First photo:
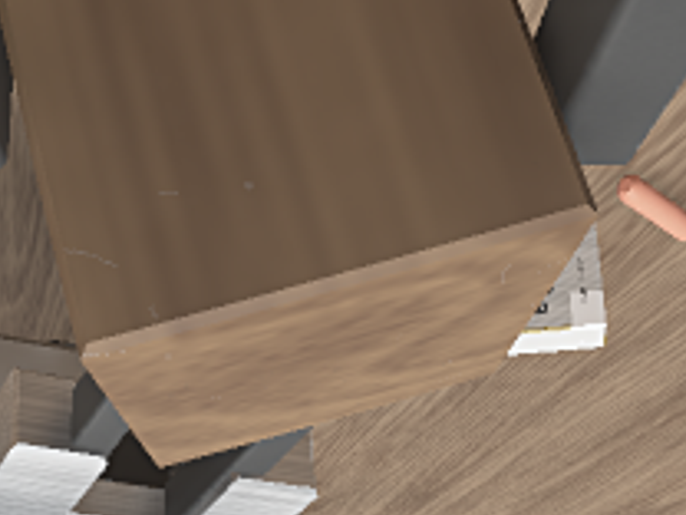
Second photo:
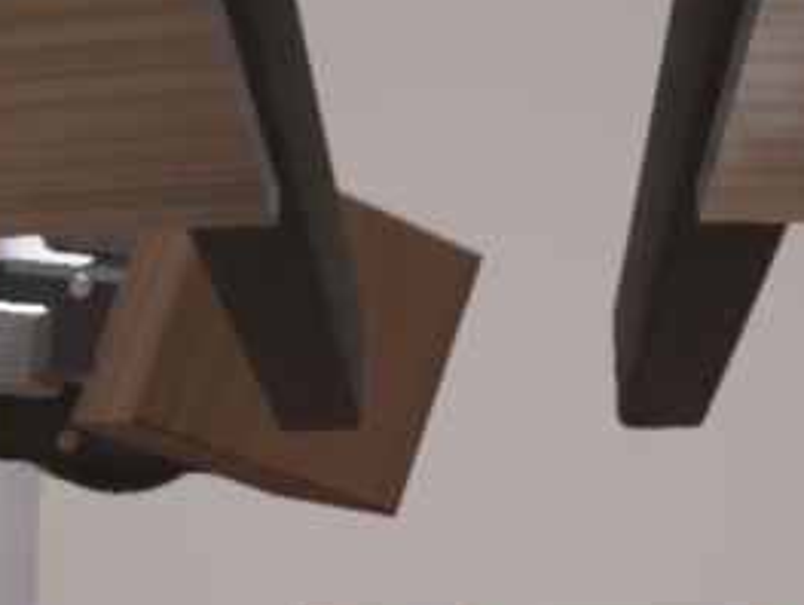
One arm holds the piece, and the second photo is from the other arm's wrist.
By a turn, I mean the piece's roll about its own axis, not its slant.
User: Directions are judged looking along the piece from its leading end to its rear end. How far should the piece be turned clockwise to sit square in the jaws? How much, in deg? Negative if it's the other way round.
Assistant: -15
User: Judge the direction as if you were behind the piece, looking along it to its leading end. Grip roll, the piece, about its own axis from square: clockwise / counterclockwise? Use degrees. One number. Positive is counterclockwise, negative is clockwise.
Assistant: 15
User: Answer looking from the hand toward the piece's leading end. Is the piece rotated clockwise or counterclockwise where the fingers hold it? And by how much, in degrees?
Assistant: Counterclockwise, 15 degrees
